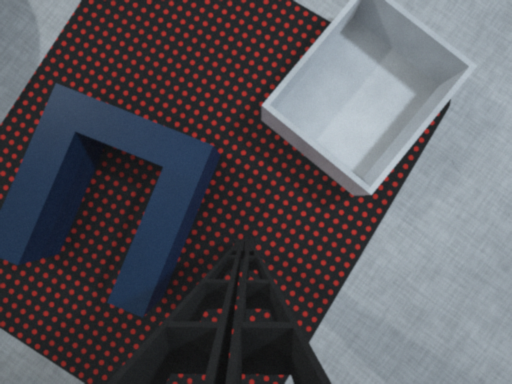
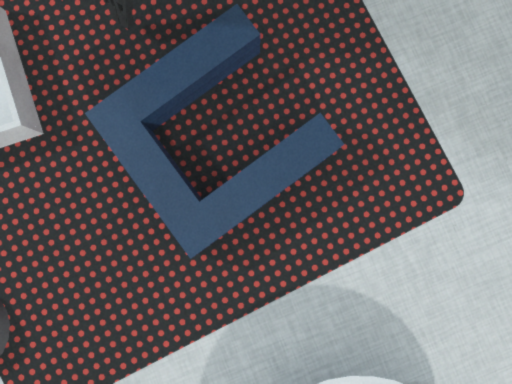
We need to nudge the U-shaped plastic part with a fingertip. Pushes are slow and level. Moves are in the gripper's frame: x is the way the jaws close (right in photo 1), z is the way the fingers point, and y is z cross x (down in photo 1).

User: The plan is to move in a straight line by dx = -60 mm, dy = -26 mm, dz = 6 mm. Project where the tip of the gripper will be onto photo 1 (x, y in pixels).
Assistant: [167, 208]

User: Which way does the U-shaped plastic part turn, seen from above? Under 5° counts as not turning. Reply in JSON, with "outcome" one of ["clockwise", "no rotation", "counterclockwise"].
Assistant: {"outcome": "no rotation"}

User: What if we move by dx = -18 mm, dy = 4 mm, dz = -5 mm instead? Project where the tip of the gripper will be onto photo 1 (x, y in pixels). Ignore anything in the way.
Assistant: [219, 251]

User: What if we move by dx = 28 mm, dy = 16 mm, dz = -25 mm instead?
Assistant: [285, 281]
